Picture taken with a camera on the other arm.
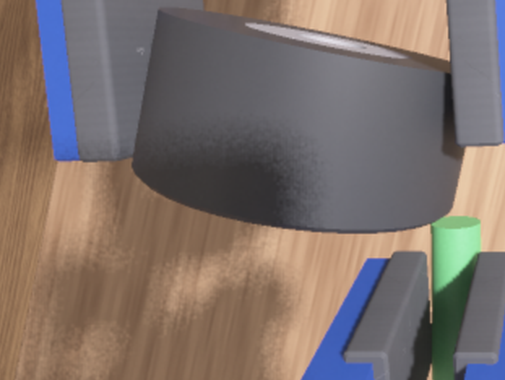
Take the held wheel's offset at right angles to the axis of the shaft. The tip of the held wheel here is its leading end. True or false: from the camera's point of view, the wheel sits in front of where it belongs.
True

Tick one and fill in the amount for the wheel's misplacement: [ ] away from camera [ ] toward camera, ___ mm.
Toward camera, 16 mm

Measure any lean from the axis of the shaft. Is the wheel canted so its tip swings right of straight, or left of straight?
Left

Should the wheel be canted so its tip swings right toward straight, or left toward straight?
Right

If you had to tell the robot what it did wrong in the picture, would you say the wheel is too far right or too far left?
I'd say it's too far left.

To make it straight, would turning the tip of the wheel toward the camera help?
Yes
